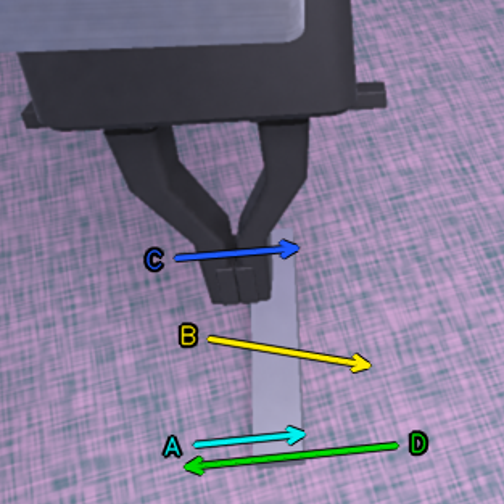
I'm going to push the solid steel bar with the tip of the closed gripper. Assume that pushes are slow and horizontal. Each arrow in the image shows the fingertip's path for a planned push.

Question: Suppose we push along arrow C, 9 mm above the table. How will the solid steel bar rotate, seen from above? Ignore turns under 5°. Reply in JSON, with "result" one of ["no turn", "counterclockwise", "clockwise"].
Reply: {"result": "clockwise"}
